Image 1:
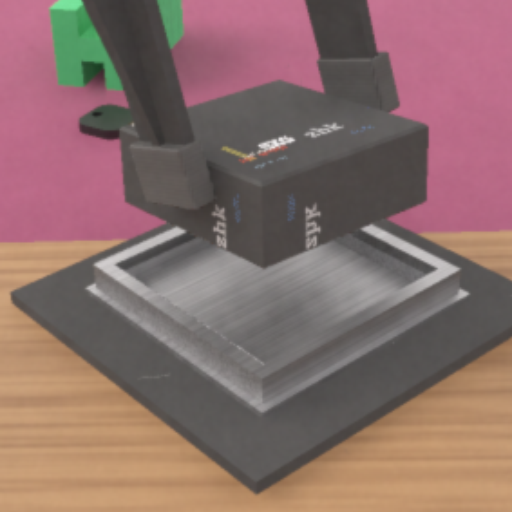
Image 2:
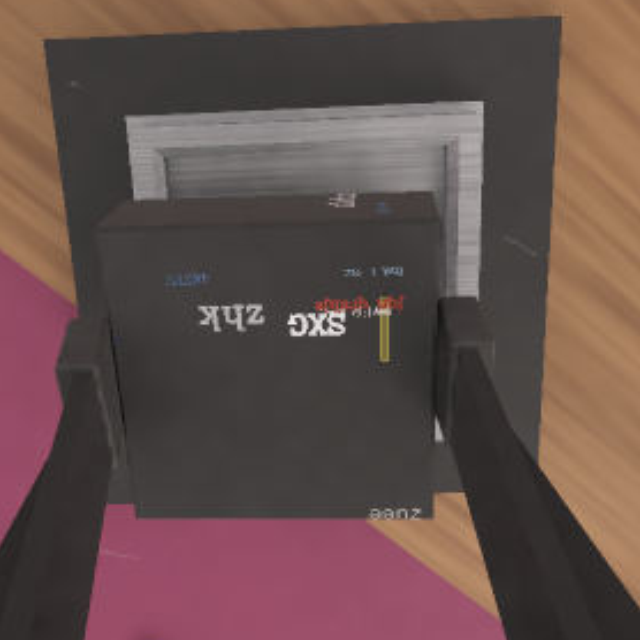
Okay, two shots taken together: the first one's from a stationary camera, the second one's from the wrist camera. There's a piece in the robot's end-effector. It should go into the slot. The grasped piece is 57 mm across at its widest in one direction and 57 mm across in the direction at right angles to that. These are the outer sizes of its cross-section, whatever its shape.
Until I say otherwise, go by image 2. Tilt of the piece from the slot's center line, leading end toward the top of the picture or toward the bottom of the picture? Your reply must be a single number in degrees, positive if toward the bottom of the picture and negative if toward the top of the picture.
-5
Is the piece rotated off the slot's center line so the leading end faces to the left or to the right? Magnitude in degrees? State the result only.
4 deg right
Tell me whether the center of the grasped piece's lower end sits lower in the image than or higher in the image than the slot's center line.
lower
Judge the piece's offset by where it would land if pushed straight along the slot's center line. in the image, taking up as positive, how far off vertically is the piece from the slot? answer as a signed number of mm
-5.8 mm
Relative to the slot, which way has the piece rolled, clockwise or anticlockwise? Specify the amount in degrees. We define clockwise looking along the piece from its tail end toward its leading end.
0 deg
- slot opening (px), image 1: [273, 266]
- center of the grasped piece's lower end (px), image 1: [273, 204]
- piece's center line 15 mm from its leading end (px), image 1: [272, 151]
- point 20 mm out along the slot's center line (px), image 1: [271, 201]
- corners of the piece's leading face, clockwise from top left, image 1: [129, 204], [280, 152], [422, 203], [264, 268]
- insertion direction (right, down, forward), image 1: [0.06, 0.86, 0.51]
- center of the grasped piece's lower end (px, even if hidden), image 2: [284, 339]
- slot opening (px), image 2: [310, 293]
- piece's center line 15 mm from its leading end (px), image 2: [277, 367]
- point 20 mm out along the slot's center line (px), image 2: [310, 317]
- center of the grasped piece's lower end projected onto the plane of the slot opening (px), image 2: [286, 319]
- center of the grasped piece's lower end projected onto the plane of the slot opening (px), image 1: [274, 251]
